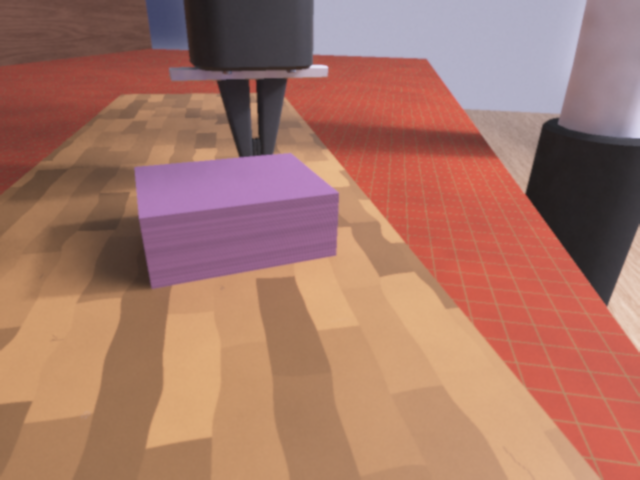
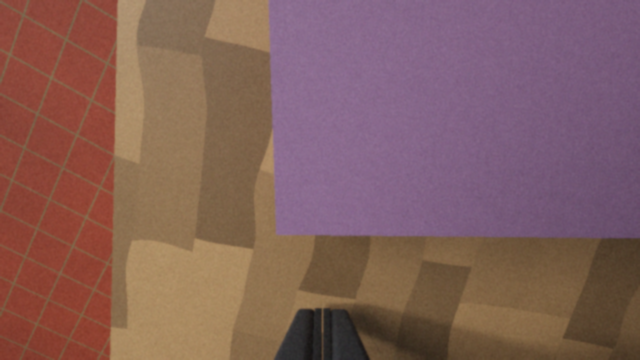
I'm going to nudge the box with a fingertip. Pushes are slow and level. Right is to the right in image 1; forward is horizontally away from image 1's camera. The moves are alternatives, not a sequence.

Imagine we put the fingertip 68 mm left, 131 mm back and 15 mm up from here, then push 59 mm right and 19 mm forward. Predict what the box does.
It slides, and turns counterclockwise by about 20° (seen from above).

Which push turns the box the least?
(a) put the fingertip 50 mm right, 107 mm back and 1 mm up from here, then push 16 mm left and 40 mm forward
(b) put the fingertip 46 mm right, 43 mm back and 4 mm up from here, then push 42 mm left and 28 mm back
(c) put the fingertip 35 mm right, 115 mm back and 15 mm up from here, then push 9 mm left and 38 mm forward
(b)

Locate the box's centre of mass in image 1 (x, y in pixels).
(232, 210)
